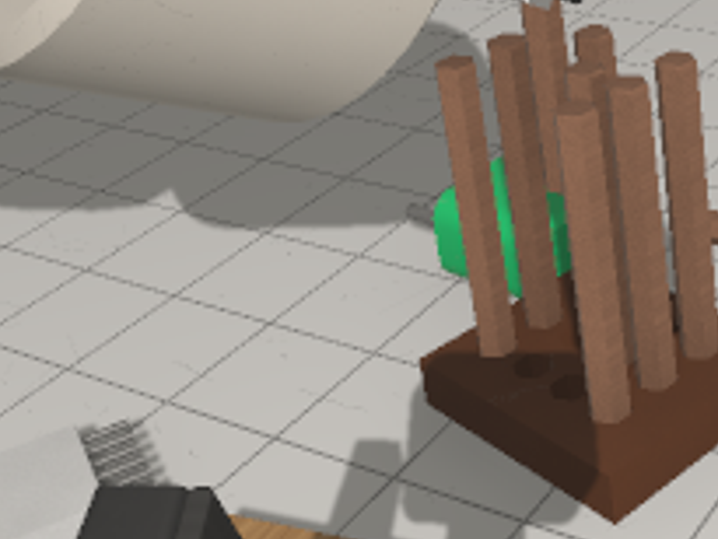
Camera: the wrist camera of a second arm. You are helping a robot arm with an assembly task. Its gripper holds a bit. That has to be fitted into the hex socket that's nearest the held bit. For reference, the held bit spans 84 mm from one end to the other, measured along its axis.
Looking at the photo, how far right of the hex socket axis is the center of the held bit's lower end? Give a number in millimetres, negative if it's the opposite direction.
0.8
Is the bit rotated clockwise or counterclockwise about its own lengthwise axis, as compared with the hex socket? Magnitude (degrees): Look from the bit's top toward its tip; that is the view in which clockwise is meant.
Hard to tell from this view: probably between 3.0 deg clockwise and 32.0 deg counterclockwise. A closer look or another angle would help.
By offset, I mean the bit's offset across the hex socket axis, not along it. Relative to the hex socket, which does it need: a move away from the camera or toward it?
toward
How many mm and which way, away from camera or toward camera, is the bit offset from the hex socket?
3.4 mm away from the camera.
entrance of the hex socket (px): (579, 336)
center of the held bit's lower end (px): (564, 185)
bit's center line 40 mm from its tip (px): (542, 21)
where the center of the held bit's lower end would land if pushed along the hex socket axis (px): (582, 327)
